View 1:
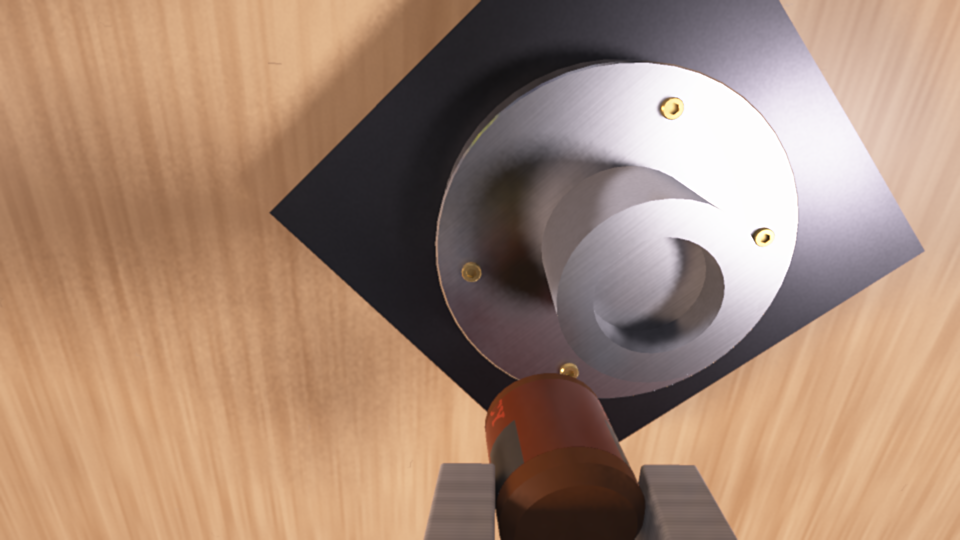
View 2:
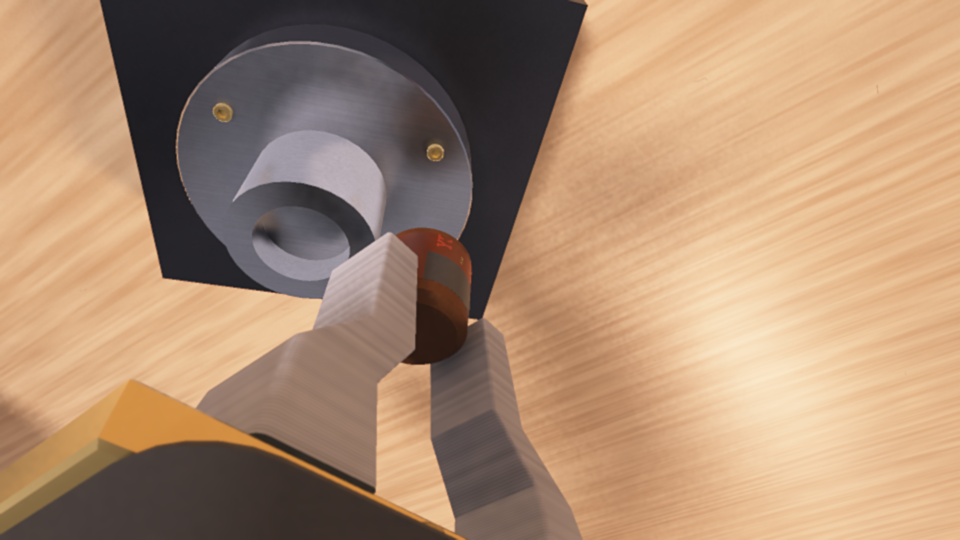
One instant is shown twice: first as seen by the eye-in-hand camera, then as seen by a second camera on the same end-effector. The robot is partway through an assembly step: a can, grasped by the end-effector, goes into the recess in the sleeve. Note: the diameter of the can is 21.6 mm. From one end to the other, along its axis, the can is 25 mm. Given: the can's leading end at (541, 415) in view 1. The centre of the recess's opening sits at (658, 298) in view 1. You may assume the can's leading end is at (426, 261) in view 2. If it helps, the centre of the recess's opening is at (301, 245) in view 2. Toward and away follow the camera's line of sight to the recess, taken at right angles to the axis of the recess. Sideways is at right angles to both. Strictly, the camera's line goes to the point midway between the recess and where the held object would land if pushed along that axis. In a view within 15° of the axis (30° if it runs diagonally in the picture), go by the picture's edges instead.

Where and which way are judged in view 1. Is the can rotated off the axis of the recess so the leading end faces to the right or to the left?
left

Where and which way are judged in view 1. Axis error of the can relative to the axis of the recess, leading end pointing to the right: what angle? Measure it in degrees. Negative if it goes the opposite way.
-5

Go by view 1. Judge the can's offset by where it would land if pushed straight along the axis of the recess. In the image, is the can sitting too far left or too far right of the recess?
Left

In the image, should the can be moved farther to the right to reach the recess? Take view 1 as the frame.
Yes

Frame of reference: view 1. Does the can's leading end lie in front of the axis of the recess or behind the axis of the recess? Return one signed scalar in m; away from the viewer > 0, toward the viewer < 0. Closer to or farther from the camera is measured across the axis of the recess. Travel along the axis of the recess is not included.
0.014
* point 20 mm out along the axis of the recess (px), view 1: (704, 363)
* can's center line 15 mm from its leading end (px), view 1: (559, 477)
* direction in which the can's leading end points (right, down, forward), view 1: [-0.08, -0.39, 0.92]
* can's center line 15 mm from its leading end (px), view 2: (419, 301)
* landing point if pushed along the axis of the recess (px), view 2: (427, 251)
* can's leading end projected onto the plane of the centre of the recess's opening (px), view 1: (539, 403)
